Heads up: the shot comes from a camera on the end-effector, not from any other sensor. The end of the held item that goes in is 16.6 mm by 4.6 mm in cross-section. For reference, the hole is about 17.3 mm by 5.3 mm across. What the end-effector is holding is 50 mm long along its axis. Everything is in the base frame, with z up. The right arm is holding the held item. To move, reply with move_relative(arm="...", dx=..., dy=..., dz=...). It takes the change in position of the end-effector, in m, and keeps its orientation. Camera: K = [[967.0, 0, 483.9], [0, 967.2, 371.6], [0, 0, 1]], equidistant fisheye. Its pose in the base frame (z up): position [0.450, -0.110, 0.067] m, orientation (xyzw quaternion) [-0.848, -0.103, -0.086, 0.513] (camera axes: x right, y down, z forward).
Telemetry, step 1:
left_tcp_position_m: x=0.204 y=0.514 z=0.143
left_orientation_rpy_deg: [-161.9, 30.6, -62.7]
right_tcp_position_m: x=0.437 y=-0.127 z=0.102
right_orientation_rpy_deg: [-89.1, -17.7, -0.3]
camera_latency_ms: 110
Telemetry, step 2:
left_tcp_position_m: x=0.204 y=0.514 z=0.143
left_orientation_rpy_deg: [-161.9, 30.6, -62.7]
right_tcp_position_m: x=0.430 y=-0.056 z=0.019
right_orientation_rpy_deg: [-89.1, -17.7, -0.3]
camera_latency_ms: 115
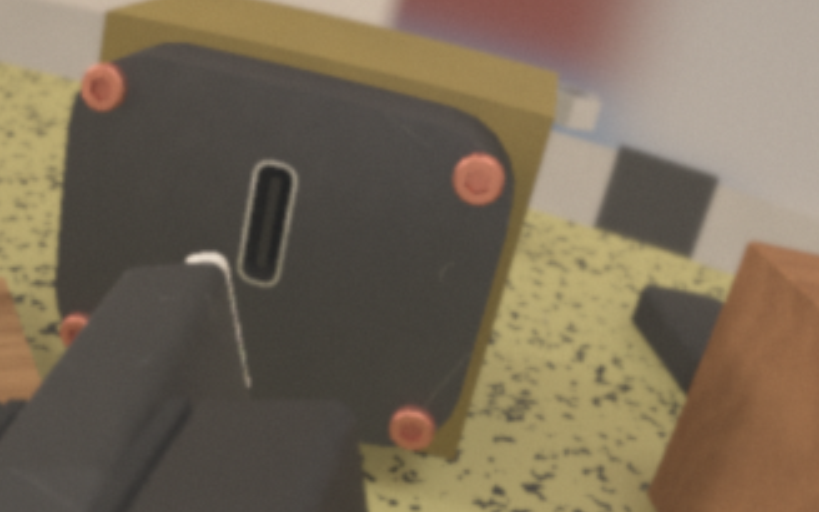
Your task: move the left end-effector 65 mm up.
move_relative(arm="left", dx=0.000, dy=0.000, dz=0.065)
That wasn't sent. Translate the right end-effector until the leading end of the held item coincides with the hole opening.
move_relative(arm="right", dx=-0.005, dy=0.034, dz=-0.001)
